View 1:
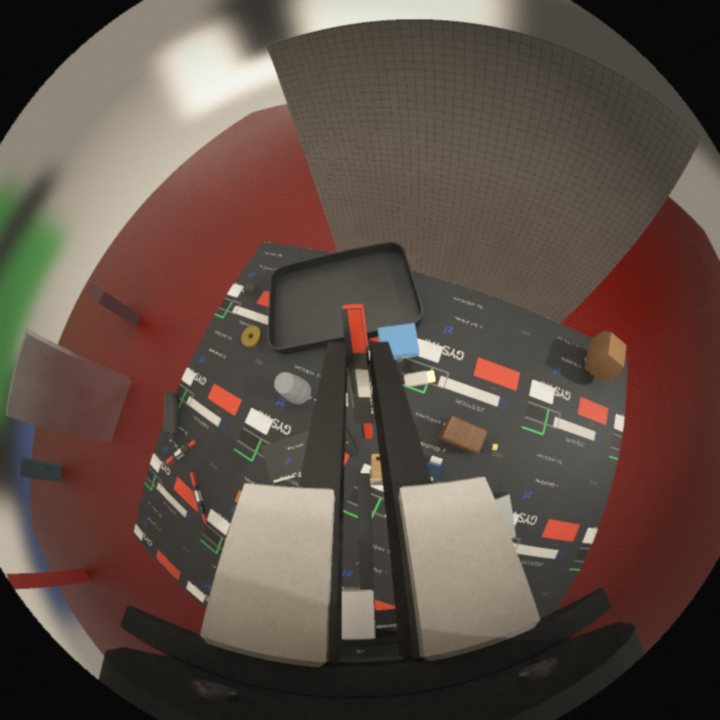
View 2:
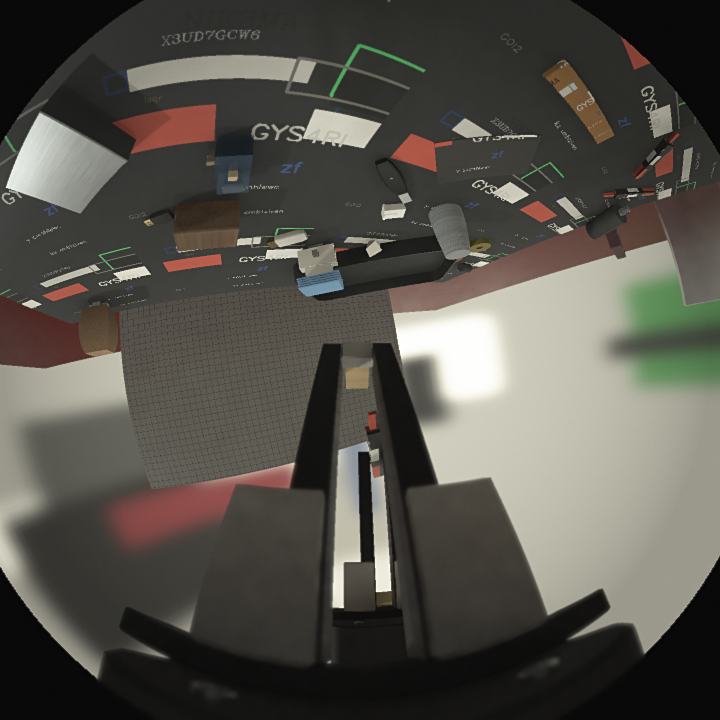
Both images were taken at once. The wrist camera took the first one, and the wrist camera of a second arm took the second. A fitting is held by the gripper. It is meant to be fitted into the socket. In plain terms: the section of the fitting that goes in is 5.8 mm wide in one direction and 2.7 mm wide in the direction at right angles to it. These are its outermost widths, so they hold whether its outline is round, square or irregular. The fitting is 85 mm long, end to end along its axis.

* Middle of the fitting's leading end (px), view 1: (367, 436)
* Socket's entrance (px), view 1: (380, 458)
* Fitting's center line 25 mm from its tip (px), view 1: (364, 408)
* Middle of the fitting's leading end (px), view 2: (372, 412)
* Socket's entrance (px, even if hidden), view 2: (357, 382)
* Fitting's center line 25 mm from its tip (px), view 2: (374, 435)
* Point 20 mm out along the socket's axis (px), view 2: (356, 403)
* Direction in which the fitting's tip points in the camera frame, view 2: [-0.10, -0.80, -0.60]
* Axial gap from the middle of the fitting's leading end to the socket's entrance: 25 mm
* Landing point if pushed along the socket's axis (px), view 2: (374, 387)
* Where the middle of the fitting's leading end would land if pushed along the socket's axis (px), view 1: (367, 462)
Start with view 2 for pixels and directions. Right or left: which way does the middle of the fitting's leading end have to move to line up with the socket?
Left
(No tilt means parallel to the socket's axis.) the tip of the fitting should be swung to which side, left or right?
right
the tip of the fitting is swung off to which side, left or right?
left
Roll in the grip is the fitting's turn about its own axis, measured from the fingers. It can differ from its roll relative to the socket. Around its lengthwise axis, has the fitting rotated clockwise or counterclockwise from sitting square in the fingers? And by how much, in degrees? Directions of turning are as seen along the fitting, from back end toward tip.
Unclear from this view: somewhere between 38° clockwise and 8° clockwise. I'd look again from closer, or from another side.
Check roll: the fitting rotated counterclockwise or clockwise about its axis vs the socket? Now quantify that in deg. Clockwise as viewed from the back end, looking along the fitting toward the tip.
Can't tell exactly from this view: somewhere between 20° clockwise and 10° counterclockwise. I'd look again from closer, or from another side.
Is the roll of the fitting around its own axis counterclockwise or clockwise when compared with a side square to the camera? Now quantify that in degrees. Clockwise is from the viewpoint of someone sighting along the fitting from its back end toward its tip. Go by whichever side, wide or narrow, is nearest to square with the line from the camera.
Unclear from this view: somewhere between 28° clockwise and 2° counterclockwise. A closer look or another angle would help.
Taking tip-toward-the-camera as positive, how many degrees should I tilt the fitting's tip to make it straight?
7 degrees
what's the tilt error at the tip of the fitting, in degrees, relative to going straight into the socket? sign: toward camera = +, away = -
-7°
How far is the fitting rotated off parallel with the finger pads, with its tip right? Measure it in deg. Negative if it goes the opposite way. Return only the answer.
-6
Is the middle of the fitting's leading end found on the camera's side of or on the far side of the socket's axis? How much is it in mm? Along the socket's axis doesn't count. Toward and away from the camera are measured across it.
3 mm to the camera's side
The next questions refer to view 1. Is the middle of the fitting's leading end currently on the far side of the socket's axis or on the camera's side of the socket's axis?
Camera's side
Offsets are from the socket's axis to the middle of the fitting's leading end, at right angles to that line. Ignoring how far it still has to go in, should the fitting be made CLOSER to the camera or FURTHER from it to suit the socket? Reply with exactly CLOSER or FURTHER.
FURTHER
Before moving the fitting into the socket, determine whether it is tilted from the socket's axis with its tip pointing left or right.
Right
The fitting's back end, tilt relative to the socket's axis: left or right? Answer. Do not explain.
Left
